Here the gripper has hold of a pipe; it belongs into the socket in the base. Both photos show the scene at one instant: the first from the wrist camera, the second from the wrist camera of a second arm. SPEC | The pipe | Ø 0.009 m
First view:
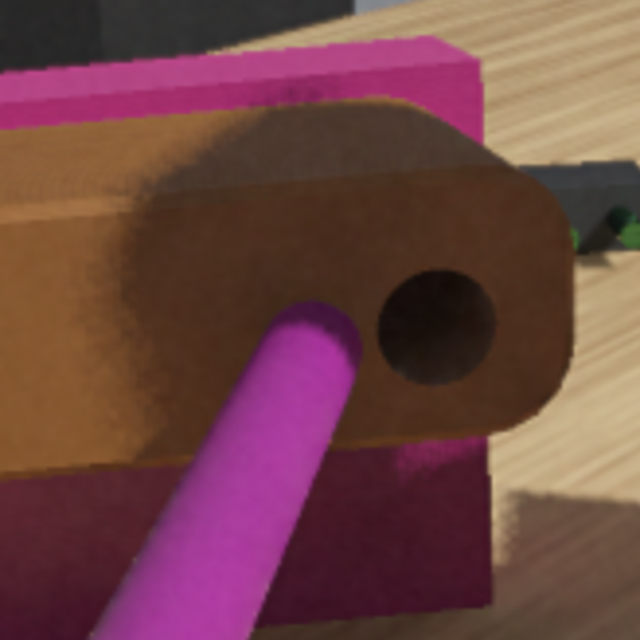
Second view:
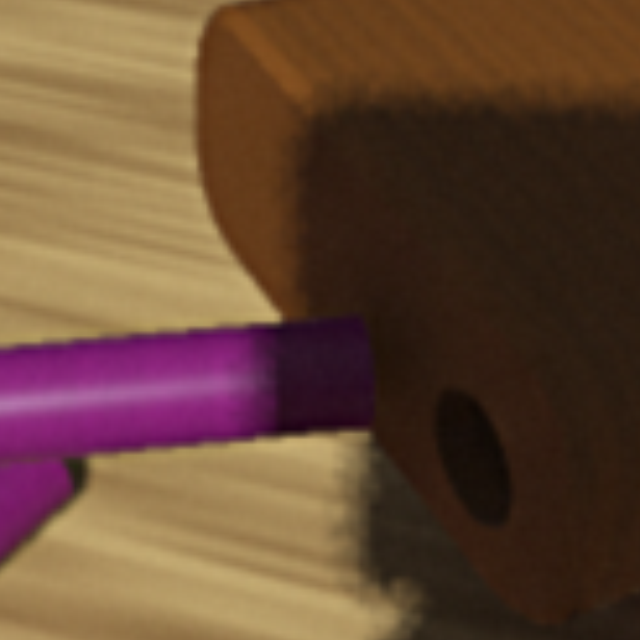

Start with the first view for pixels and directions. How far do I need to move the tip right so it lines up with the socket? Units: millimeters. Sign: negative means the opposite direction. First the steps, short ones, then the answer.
Tip at [312, 348], socket at [436, 327]
Gap along the axis ≈ 2.6 mm
Pushed straight in, it lands at [307, 341]
Its miss has a component of 128.7 px left
Scale that way ≈ 10.84 px/mm
Offset = 128.7 / 10.84 = 11.9 mm
So: 11.9
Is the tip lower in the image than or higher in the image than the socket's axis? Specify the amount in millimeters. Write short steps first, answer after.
Tip at [312, 348], socket at [436, 327]
Gap along the axis ≈ 2.6 mm
Pushed straight in, it lands at [307, 341]
Its miss has a component of 13.2 px down in the image
Scale that way ≈ 10.63 px/mm
Offset = 13.2 / 10.63 = 1.2 mm
So: Lower, 1.2 mm
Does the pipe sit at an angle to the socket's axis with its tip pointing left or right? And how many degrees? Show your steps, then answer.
Tip at [312, 348]
50 mm back along its center line: [217, 542]
If it were straight, that would be at [451, 531]
The difference has a component of 225.2 px left
At about 14.2 px/mm, that's 225.2 / 14.2 = 15.9 mm
Its tail end leans asin(15.9 / 50) = 19° that way, so its tip points right
So: Right, 19°
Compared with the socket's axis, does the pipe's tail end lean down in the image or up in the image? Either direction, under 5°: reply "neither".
neither
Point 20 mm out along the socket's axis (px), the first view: [495, 386]
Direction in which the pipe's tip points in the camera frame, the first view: [0.30, -0.28, 0.91]
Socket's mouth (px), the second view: [472, 458]
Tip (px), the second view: [363, 372]
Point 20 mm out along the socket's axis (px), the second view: [228, 546]
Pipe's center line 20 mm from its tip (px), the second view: [104, 395]
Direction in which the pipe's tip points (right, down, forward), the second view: [0.96, -0.10, 0.26]
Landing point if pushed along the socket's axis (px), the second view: [392, 362]
